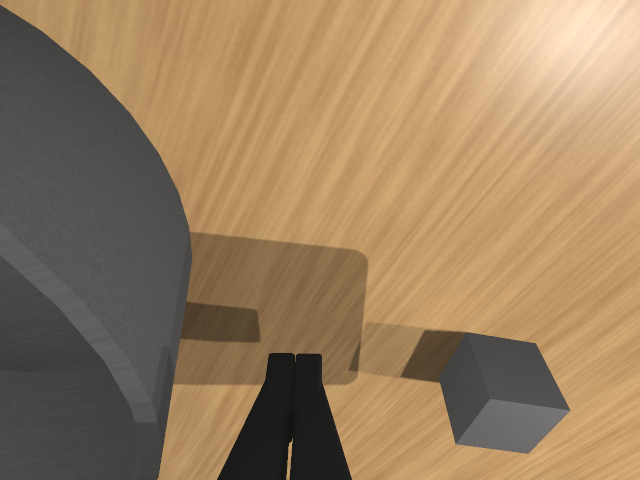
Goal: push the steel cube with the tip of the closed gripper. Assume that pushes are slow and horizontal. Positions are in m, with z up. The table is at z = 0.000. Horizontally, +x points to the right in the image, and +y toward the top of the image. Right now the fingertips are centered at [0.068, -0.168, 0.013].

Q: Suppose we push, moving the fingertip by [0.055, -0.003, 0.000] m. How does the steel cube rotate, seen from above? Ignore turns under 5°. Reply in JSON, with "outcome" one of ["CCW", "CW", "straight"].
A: {"outcome": "CW"}
